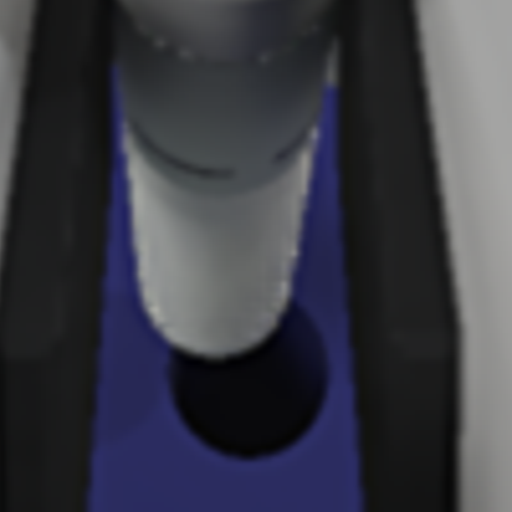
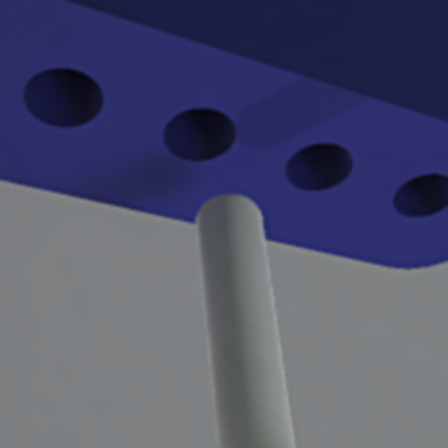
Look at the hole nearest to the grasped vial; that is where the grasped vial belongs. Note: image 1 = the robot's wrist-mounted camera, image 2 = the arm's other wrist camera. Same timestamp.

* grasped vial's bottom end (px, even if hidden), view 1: (215, 277)
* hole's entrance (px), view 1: (248, 371)
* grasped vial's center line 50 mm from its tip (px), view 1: (223, 32)
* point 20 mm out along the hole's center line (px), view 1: (251, 311)
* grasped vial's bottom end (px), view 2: (227, 214)
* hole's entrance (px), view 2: (199, 135)
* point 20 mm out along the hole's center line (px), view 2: (215, 259)
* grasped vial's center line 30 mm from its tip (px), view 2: (253, 426)
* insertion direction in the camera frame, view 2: [-0.13, -0.85, 0.51]
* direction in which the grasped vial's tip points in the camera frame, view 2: [-0.12, -0.85, 0.51]
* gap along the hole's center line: 10.9 mm
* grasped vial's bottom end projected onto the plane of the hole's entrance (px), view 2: (219, 149)
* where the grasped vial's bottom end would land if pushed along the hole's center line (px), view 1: (215, 312)
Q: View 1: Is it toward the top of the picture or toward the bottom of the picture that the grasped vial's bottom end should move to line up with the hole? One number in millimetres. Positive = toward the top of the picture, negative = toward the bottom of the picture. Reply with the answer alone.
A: -3.2
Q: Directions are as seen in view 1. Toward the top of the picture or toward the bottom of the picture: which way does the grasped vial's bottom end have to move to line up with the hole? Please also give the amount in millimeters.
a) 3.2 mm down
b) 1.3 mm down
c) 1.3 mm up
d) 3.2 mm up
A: a
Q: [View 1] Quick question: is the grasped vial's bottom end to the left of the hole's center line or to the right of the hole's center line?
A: left
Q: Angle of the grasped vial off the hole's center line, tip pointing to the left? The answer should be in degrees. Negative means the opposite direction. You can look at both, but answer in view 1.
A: 1
